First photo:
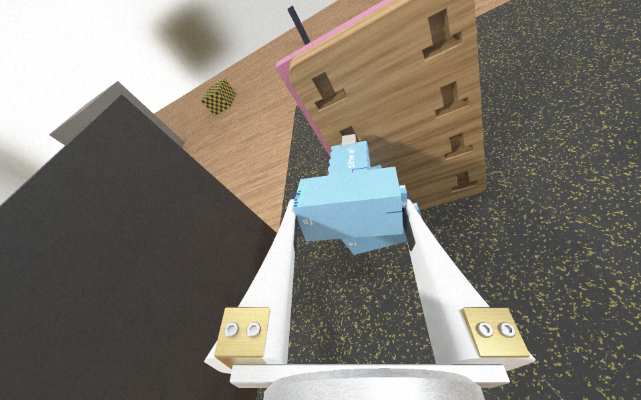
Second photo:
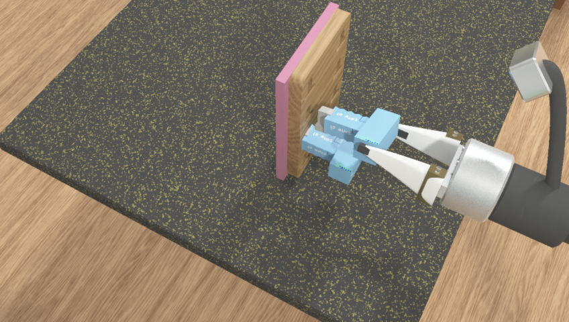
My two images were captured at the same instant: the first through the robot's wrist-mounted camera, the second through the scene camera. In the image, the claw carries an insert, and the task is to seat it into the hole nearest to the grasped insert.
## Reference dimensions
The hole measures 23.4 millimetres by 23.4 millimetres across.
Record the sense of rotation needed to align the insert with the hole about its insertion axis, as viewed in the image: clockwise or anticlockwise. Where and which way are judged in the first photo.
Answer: anticlockwise

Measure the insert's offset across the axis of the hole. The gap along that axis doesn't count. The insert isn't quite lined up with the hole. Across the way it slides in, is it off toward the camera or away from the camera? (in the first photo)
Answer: toward

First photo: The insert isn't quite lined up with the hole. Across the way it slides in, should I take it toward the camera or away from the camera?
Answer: away

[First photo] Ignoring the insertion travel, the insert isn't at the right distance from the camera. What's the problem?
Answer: It's too close to the camera.

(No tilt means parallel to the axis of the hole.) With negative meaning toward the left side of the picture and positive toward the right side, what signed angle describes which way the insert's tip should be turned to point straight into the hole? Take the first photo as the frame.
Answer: -5°

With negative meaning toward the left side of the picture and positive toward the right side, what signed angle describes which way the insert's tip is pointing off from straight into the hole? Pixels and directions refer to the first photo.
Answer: +5°

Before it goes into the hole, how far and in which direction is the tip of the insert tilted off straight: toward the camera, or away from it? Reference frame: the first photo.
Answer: 9° away from the camera

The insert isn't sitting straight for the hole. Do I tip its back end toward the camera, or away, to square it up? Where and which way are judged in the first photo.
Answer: Away

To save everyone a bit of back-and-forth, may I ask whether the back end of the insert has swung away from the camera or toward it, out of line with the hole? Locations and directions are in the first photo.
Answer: Toward
